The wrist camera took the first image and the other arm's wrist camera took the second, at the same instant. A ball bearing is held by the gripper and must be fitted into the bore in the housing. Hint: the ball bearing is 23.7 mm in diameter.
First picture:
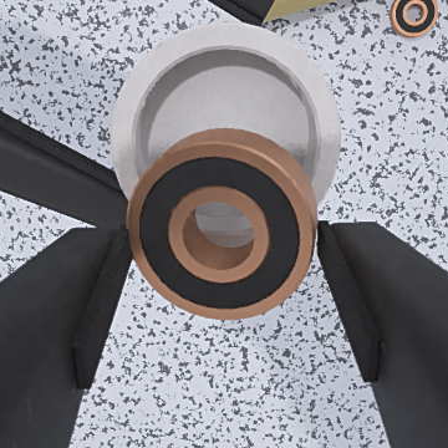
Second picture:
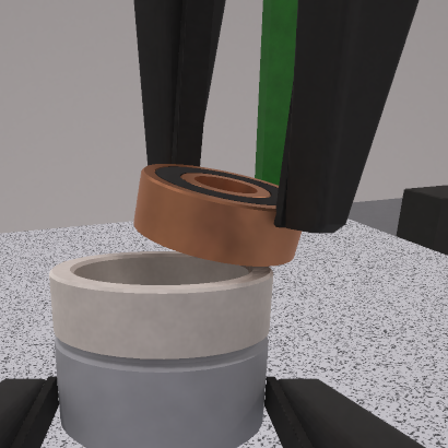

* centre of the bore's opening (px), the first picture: (226, 145)
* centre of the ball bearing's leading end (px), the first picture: (228, 216)
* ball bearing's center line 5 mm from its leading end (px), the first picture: (221, 229)
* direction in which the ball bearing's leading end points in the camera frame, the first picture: [0.17, -0.39, 0.90]
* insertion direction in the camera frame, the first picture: [-0.05, -0.32, 0.95]
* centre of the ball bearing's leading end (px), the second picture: (214, 236)
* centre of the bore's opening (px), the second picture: (161, 266)
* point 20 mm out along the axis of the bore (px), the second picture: (160, 107)
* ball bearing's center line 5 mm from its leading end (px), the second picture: (222, 201)
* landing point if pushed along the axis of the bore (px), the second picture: (213, 261)
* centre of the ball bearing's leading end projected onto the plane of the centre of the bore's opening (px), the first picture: (227, 209)
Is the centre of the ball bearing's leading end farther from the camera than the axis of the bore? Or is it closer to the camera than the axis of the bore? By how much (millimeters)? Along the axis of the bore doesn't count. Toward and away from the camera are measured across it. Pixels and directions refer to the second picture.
4.8 mm farther
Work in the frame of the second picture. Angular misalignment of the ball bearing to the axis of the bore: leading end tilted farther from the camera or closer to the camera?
farther
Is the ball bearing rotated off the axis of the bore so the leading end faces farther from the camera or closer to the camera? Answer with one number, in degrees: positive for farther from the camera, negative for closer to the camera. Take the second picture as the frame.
8.2
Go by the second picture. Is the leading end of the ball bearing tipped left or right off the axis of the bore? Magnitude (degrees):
10.5° left
